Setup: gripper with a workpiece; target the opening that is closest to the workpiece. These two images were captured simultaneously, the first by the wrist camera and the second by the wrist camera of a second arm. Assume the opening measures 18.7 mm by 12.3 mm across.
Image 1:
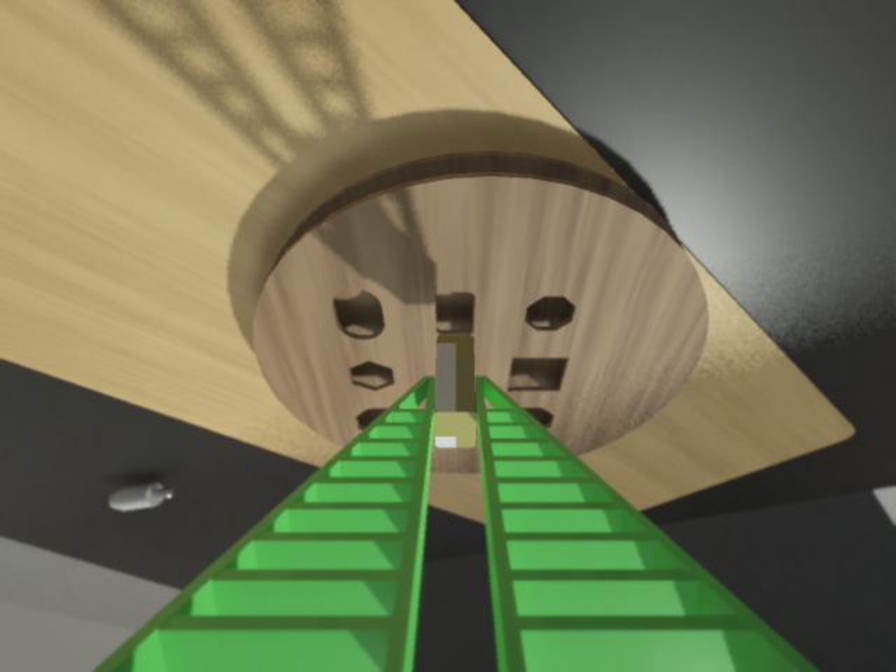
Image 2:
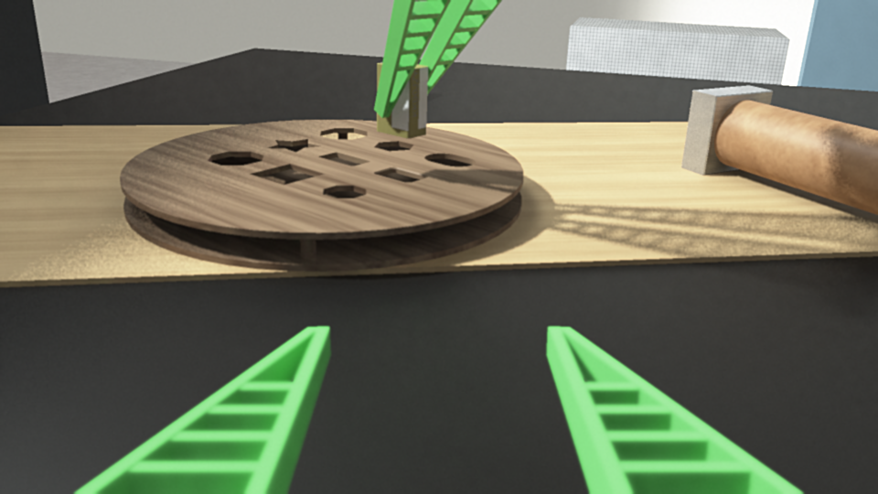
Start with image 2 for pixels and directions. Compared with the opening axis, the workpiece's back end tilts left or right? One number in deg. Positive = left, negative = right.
0

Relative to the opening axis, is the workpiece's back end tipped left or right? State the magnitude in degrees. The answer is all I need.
0°

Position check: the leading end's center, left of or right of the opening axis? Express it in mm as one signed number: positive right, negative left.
0.0
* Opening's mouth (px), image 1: (454,314)
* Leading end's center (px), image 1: (455,354)
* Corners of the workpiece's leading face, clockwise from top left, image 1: (436,335), (474,335), (472,372), (438,372)
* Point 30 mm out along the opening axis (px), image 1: (455,391)
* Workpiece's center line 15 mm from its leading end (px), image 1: (455,396)
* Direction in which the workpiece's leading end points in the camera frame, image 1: [0.00, -0.73, 0.68]
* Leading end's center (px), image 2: (401,132)
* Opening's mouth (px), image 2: (401,174)
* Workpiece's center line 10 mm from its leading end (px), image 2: (401,106)
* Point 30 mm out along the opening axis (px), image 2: (401,98)
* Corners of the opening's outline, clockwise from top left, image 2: (373,173), (394,166), (429,176), (408,182)
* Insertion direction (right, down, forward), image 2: [-0.03, 0.92, 0.38]
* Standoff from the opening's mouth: 16.8 mm
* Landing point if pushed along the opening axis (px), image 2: (401,174)
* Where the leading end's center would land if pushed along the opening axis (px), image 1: (454,314)
